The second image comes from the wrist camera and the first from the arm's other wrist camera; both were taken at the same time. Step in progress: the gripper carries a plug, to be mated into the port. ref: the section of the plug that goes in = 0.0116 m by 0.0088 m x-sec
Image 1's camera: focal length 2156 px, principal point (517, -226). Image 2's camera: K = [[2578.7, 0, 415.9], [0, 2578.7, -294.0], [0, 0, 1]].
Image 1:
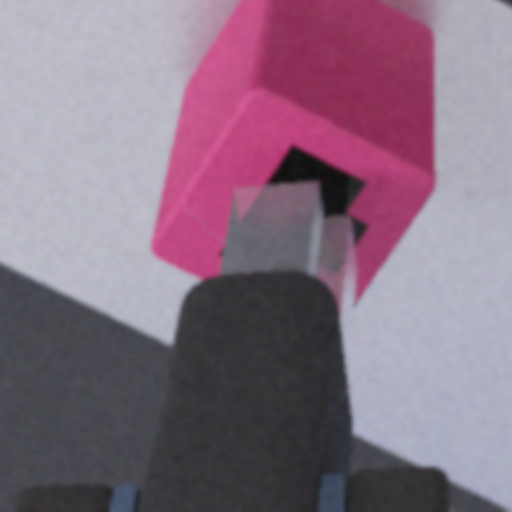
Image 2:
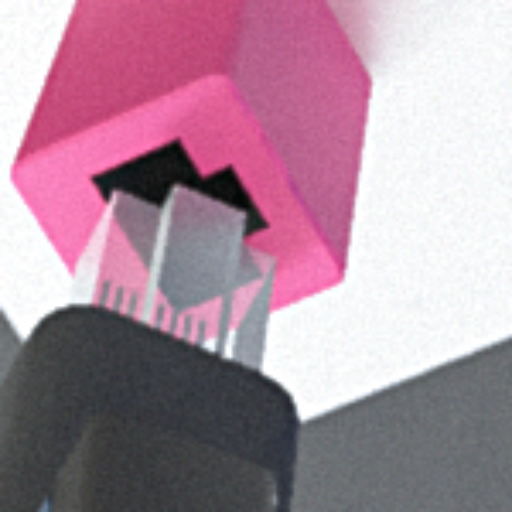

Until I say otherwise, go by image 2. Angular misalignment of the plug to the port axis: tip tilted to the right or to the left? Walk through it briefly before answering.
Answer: Tip at (176, 259)
10 mm back along its center line: (159, 353)
If it were straight, that would be at (154, 347)
The difference has a component of 6.3 px to the right
At about 15.95 px/mm, that's 6.3 / 15.95 = 0.4 mm
Its tail end leans asin(0.4 / 10) = 2° that way, so its tip points to the left
So: left
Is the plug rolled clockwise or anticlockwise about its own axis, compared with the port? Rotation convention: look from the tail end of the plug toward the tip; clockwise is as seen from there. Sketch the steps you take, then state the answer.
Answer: Across its tip, its midline runs from (96, 225) to (255, 292)
Matched to the port, that would run from (133, 193) to (219, 324)
So it's rolled about 36° anticlockwise
So: anticlockwise
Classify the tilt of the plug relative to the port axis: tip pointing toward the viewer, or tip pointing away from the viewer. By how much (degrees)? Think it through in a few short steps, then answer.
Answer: Tip at (176, 259)
10 mm back along its center line: (159, 353)
If it were straight, that would be at (154, 347)
The difference has a component of 4.5 px away from the viewer
At about 13.4 px/mm, that's 4.5 / 13.4 = 0.3 mm
Its tail end leans asin(0.3 / 10) = 2° that way, so its tip points toward the viewer
So: toward, 2°
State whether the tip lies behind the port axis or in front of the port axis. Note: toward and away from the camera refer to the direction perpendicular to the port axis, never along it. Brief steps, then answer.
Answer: Image 2: tip at (176, 259), port at (177, 227)
Image 1: tip at (284, 244), port at (292, 219)
Let g be the gap along the axis, d the offset away from image 2's camera, and s the offset to the right in image 2
s ≈ 0.5 mm
In image 2 it looks 2.0 mm out along the axis: 0.55 g + 0.84 d = 2.0
In image 1 it looks -0.4 mm across the axis (right is positive): -0.92 d + 0.4 s = -0.4
Solving: g = 2.6 mm, d = 0.7 mm
So: behind
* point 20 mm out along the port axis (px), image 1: (276, 368)
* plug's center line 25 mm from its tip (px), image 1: (255, 459)
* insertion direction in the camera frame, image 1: [-0.04, -0.35, 0.94]
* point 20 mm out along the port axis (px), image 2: (130, 407)
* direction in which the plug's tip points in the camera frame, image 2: [0.02, -0.39, 0.92]
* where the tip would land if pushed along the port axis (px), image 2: (182, 237)
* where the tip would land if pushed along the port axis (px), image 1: (286, 226)
